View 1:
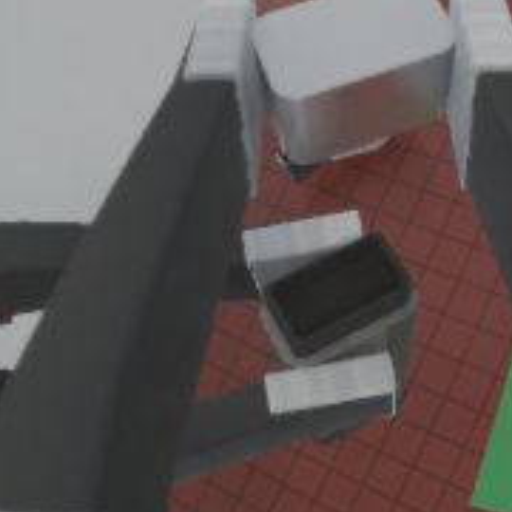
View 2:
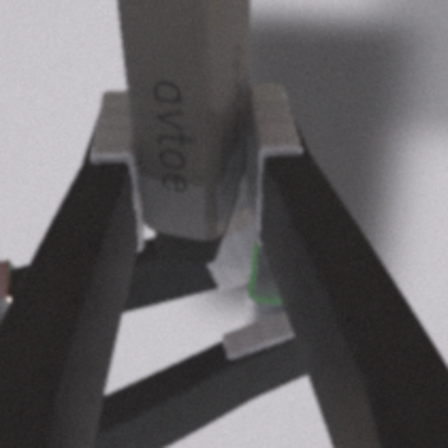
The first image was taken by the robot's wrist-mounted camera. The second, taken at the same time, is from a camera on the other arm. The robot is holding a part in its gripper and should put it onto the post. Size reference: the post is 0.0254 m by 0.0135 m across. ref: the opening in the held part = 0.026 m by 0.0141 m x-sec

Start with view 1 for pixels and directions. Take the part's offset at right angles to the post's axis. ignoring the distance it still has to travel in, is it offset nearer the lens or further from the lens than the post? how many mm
further from the lens, 22.7 mm
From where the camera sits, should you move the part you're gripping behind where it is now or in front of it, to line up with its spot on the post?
In front
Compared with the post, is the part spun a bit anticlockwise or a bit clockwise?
clockwise
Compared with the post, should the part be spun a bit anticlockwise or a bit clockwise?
anticlockwise
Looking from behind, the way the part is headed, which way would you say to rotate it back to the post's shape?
Counterclockwise.
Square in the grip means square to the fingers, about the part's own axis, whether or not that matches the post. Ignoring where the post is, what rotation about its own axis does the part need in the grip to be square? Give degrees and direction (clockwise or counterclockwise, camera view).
20° clockwise
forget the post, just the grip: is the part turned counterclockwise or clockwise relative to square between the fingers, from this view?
counterclockwise
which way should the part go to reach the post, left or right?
left
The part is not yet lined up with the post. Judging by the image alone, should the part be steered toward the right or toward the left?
Toward the left
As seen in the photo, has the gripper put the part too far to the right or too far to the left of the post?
It has put it too far to the right.
